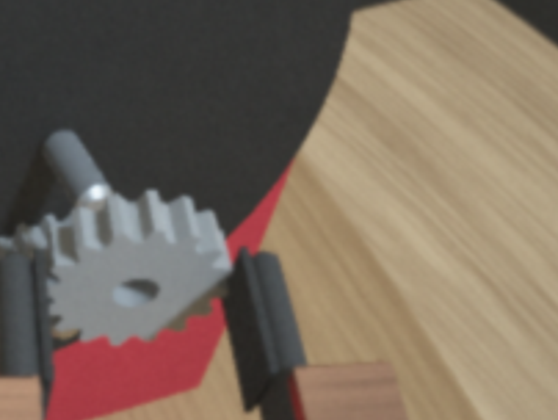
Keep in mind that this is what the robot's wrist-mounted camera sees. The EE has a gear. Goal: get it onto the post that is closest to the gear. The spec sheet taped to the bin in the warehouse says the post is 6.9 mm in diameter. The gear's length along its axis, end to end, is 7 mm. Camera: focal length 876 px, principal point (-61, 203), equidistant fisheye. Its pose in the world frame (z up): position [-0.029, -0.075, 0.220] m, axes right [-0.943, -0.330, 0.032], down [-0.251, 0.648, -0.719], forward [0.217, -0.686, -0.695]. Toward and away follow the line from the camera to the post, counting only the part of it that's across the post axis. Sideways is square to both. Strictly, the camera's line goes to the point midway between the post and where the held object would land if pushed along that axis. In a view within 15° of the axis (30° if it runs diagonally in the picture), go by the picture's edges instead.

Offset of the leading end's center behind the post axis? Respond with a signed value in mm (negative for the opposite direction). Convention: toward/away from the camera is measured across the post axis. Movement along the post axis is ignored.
-1
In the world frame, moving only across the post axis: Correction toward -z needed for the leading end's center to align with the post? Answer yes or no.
Yes
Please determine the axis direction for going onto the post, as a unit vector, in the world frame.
[0.60, -0.80, 0.00]
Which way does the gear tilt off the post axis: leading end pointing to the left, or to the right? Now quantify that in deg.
Right, 17°
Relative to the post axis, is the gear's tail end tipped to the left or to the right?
Left
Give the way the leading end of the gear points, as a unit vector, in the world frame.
[0.33, -0.94, 0.09]
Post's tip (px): (97, 206)
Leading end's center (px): (129, 254)
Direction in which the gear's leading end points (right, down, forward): [0.00, -0.76, 0.66]
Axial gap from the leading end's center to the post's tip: 12 mm
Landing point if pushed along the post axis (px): (98, 202)
